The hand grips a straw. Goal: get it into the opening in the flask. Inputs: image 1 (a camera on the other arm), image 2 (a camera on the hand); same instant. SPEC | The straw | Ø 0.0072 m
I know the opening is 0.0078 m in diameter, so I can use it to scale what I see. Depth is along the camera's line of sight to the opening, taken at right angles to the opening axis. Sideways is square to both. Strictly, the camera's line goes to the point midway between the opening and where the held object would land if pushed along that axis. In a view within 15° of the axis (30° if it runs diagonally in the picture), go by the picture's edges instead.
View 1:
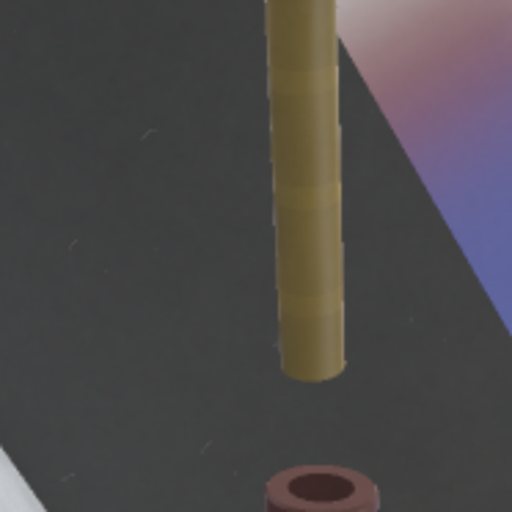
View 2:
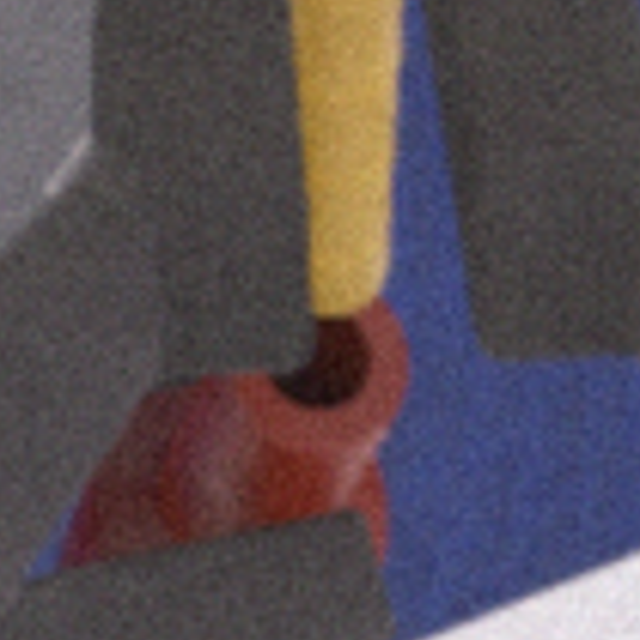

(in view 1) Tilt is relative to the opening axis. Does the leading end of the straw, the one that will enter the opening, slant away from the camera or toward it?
away

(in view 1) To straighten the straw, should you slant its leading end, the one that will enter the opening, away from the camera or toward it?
toward

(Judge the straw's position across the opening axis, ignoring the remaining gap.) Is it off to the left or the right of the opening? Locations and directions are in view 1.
left

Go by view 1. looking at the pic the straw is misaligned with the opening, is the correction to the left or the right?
to the right

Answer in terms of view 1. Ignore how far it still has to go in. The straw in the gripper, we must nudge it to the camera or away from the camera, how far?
Away from the camera, 1 mm.

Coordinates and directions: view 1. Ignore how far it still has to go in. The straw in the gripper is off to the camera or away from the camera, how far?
To the camera, 1 mm.

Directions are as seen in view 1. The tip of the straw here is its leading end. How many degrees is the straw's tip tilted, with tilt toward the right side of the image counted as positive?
3°

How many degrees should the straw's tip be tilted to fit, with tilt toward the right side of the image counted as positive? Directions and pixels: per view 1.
-3°
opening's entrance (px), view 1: (321, 487)
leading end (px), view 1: (312, 364)
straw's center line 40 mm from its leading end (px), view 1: (301, 21)
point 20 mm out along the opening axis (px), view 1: (324, 324)
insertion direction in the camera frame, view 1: [-0.01, 0.95, 0.30]
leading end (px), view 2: (331, 260)
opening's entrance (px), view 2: (316, 355)
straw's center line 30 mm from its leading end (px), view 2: (336, 73)
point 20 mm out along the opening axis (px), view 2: (369, 251)
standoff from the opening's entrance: 16 mm
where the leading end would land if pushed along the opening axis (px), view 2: (292, 341)
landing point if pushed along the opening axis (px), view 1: (310, 492)
